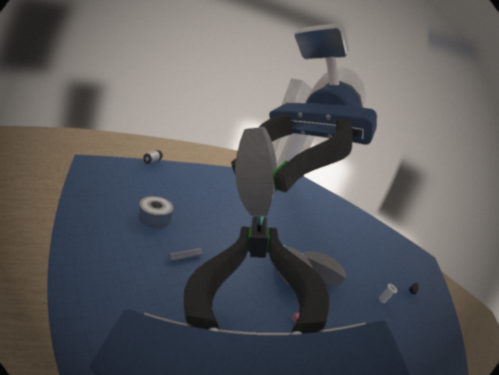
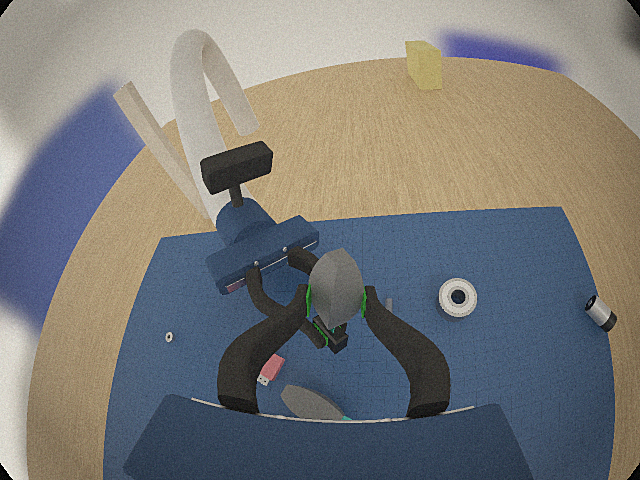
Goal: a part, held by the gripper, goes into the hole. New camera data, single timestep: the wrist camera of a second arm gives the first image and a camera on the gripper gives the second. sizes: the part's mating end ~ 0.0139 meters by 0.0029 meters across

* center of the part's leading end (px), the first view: x=260, y=221
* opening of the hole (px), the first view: x=258, y=227
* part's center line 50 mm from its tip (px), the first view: x=257, y=161
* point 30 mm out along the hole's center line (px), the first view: x=260, y=193
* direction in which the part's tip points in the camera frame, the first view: [0.08, 0.93, 0.35]
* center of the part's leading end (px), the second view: x=330, y=326
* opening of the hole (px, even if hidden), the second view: x=327, y=322
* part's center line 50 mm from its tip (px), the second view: x=336, y=285
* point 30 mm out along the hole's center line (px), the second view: x=327, y=302
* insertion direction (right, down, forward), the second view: [0.02, 0.76, 0.65]
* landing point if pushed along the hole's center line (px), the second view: x=330, y=328
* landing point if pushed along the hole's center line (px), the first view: x=260, y=224
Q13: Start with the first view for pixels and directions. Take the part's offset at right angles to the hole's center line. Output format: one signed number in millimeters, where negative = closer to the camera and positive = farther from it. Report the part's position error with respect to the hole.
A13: 5.3
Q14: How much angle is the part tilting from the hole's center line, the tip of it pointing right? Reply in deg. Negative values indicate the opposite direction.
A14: 5
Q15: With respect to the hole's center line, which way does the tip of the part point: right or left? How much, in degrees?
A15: right, 5 degrees
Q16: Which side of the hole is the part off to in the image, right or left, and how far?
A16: Right, 1.3 mm
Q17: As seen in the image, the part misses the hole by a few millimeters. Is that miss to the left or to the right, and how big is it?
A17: To the right, 1.3 mm
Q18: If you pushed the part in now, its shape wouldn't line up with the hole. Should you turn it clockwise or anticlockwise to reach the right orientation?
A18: Turn it anticlockwise.
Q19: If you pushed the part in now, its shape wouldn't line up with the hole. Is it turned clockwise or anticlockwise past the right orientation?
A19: It's turned clockwise past it.
